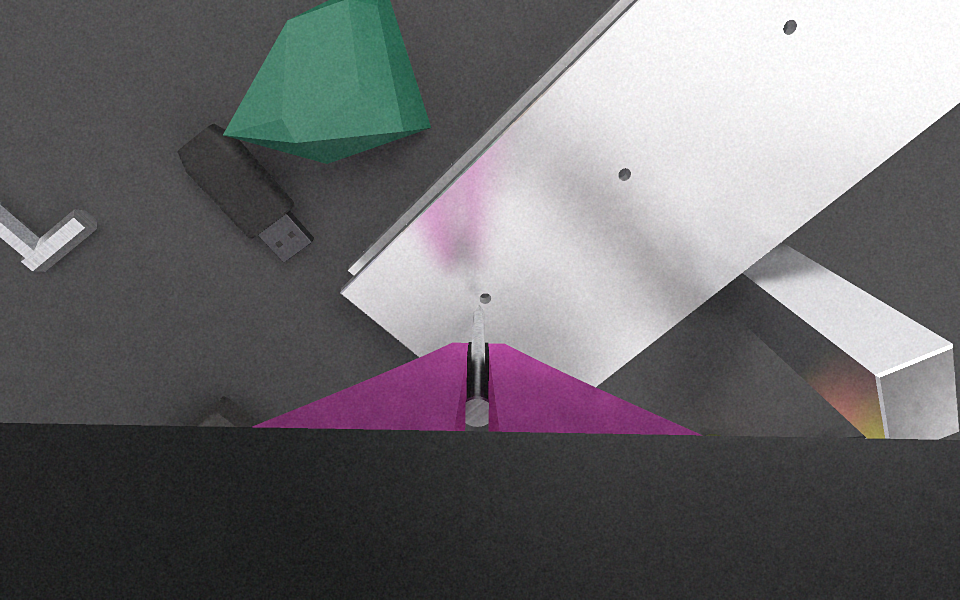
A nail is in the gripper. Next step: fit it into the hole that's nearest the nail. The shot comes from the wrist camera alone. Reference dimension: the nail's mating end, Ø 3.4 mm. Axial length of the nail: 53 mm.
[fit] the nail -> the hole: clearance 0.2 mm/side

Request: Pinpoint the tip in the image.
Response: (479, 305)

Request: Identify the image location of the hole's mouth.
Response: (485, 298)

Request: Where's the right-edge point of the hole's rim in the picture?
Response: (491, 297)

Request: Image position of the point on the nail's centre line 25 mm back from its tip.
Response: (478, 347)

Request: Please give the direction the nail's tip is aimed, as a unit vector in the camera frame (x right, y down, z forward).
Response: [0.01, -0.43, 0.90]

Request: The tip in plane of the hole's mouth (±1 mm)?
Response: No

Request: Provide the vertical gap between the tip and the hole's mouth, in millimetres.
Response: 4.3

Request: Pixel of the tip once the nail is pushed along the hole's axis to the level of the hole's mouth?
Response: (478, 299)

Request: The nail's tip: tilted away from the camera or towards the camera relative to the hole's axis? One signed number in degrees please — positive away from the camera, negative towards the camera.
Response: 1

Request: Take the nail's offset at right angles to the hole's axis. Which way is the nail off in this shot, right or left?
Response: It's off to the left.

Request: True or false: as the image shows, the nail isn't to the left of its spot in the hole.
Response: False

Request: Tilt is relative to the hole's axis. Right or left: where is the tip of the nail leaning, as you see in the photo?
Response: right

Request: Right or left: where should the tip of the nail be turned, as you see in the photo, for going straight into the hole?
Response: left

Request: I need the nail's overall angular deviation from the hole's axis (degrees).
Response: 5
